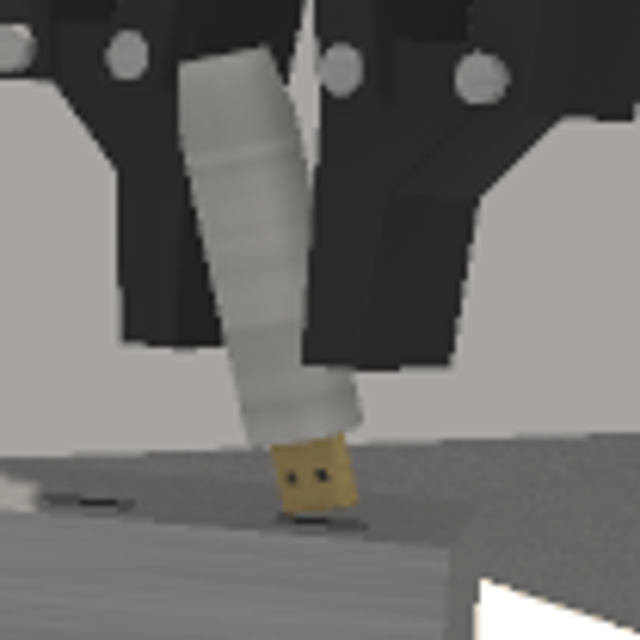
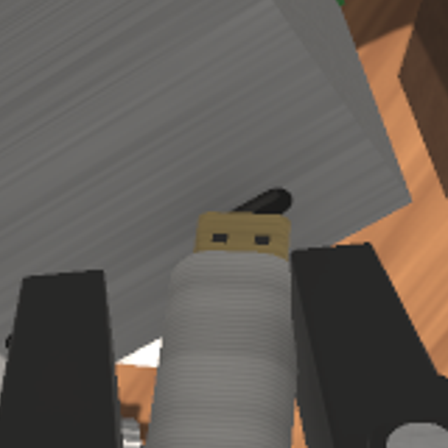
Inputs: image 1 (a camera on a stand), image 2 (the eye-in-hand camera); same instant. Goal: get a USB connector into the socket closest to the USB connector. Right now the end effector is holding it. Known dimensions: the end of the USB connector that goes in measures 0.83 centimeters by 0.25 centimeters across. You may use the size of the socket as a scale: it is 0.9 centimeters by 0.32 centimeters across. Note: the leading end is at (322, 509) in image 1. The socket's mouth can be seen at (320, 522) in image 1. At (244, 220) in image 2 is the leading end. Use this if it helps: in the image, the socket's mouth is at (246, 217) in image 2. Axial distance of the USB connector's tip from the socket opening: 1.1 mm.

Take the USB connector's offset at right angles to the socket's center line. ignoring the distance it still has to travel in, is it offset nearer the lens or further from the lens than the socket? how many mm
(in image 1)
further from the lens, 0.7 mm
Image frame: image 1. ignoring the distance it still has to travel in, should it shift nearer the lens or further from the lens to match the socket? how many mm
nearer the lens, 0.7 mm
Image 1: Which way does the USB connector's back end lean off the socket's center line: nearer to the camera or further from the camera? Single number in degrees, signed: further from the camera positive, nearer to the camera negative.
3
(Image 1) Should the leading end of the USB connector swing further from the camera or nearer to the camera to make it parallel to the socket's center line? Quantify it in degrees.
further, 3°
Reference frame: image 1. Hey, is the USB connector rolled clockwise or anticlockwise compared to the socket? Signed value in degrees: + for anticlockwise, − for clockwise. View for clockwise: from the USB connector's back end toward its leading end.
-29
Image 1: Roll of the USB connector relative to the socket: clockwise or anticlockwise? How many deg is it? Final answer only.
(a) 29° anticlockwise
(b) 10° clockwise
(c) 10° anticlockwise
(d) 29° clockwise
d
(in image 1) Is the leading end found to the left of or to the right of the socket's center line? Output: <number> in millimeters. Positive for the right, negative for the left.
0.1
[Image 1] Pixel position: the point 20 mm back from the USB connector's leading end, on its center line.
(276, 299)
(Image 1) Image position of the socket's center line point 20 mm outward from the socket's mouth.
(332, 309)
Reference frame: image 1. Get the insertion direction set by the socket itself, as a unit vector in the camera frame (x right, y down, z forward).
[-0.05, 0.99, 0.09]
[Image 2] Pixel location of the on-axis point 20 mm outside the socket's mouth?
(285, 373)
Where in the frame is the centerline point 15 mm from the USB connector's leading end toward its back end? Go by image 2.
(229, 352)
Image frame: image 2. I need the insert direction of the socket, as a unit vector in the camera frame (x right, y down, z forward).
[-0.11, -0.69, 0.72]
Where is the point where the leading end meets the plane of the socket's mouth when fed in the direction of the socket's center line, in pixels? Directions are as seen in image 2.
(242, 213)
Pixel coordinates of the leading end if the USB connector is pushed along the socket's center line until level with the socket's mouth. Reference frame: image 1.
(321, 520)
